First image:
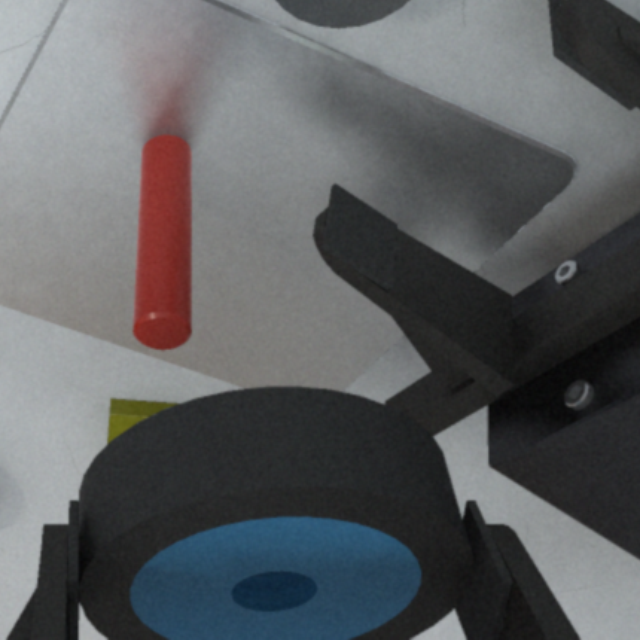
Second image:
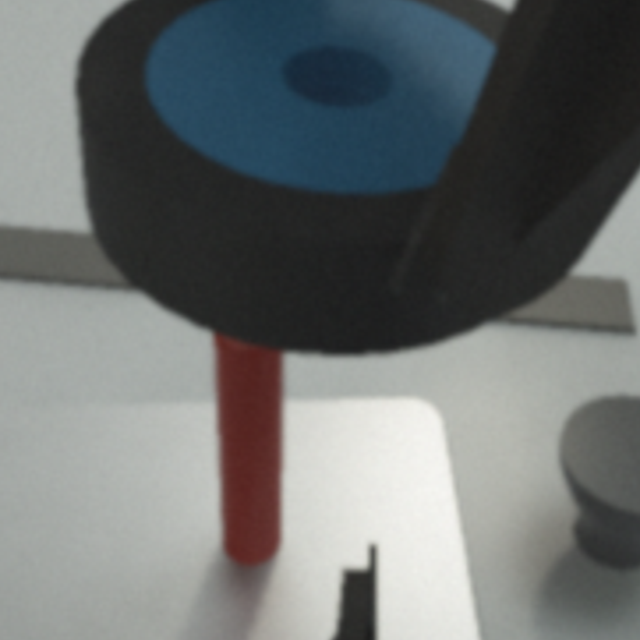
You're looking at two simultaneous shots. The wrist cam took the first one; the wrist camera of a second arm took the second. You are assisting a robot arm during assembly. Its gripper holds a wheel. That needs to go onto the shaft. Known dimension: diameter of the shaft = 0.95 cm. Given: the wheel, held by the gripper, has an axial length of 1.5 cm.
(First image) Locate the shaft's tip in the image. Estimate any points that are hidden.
(162, 334)
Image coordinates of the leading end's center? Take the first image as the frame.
(260, 492)
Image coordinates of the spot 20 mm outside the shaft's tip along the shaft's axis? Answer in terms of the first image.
(159, 440)
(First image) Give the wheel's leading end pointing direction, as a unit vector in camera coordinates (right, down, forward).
[-0.01, -0.70, 0.72]
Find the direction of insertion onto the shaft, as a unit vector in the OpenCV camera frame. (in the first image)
[0.07, -0.70, 0.71]
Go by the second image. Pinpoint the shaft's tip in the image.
(248, 327)
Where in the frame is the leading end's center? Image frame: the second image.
(326, 190)
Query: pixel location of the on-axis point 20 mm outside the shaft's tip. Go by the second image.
(247, 202)
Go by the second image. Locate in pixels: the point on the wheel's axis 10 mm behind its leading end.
(333, 113)
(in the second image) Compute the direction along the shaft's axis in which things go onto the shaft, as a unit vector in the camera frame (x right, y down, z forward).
[-0.06, 0.80, 0.60]
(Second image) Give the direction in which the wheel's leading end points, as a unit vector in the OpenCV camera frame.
[-0.11, 0.75, 0.65]
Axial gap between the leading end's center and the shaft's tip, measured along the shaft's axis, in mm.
29.6 mm
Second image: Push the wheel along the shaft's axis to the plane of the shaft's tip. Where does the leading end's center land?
(319, 388)
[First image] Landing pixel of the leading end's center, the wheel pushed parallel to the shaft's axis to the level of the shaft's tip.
(251, 326)
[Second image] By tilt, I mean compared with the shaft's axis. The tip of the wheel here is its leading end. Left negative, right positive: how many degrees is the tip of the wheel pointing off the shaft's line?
-2°
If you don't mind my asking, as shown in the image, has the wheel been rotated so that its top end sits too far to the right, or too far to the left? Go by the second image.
Its top end sits 2° too far to the right.
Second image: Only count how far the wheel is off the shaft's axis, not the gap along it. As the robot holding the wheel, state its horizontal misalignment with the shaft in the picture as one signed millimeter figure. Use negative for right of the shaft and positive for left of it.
-9.0 mm
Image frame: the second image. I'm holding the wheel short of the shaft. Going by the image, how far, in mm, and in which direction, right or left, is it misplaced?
9.0 mm, right
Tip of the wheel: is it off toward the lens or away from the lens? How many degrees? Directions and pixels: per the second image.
Away from the lens, 4°
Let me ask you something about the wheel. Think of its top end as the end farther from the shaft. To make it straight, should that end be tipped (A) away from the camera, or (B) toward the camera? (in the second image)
A
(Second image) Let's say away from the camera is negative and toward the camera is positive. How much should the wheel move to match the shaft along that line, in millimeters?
-11.2 mm
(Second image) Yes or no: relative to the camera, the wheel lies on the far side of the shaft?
No
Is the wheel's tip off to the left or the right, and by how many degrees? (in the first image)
The left, 4°
